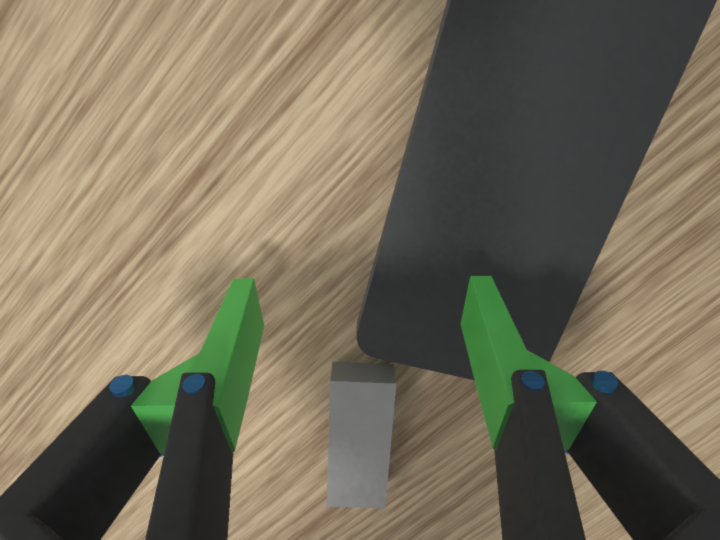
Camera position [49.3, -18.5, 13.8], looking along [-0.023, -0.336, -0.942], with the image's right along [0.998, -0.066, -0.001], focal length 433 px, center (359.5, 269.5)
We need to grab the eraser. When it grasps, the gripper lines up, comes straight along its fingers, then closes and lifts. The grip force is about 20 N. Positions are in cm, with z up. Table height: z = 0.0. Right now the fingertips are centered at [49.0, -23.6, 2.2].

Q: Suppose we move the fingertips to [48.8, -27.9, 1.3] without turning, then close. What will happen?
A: It's held firmly, and lifts cleanly.

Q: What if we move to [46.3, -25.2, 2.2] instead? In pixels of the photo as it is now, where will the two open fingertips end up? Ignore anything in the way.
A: [179, 354] and [376, 352]

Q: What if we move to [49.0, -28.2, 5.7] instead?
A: [255, 524] and [493, 523]

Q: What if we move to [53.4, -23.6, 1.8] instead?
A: [409, 288] and [610, 286]

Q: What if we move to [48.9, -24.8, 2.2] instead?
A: [261, 337] and [460, 335]
